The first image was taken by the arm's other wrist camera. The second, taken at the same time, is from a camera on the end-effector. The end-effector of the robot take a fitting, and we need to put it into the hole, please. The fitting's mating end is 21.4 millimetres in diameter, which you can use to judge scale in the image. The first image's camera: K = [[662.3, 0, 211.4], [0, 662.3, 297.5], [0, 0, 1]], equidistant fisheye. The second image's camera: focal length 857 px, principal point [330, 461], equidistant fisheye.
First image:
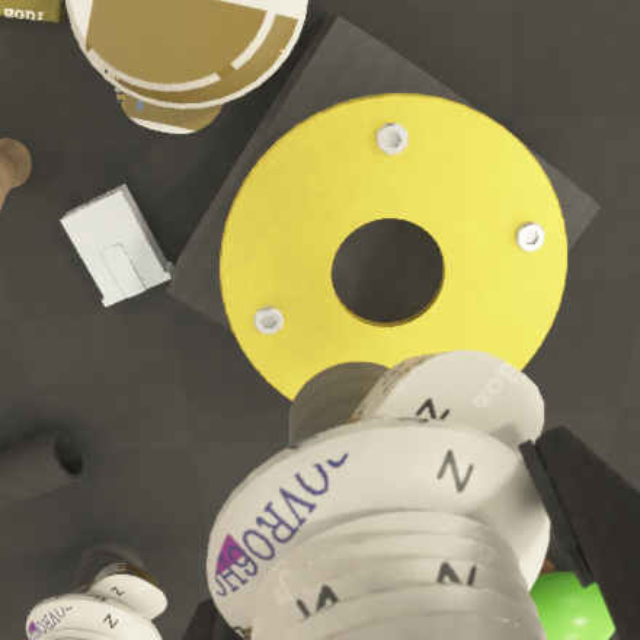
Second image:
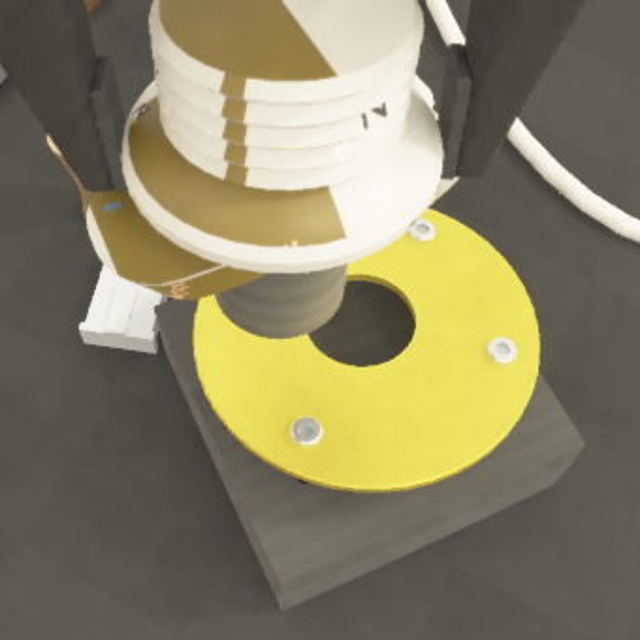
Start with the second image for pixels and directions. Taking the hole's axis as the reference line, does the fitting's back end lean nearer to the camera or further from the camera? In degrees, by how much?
nearer, 1°

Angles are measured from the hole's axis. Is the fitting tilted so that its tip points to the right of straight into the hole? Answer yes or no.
no

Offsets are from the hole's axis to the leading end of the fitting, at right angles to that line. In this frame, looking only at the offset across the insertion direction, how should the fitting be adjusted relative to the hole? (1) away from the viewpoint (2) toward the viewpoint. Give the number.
1
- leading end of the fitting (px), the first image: [353, 416]
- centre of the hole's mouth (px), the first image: [388, 274]
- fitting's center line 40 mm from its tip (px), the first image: [387, 601]
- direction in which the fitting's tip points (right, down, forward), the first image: [0.08, -0.38, 0.92]
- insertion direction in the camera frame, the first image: [0.13, -0.38, 0.92]
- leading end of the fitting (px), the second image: [278, 286]
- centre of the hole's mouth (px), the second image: [360, 318]
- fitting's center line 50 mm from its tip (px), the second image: [285, 48]
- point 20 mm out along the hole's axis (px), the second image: [366, 254]
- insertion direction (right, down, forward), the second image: [-0.02, 0.41, 0.91]
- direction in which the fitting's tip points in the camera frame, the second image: [-0.06, 0.39, 0.92]
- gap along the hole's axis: 23.5 mm
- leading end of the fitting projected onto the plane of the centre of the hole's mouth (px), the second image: [282, 360]
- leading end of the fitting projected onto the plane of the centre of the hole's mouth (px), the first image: [345, 350]

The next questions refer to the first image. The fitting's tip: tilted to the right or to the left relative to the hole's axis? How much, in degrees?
left, 3°

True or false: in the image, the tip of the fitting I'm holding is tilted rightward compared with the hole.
False
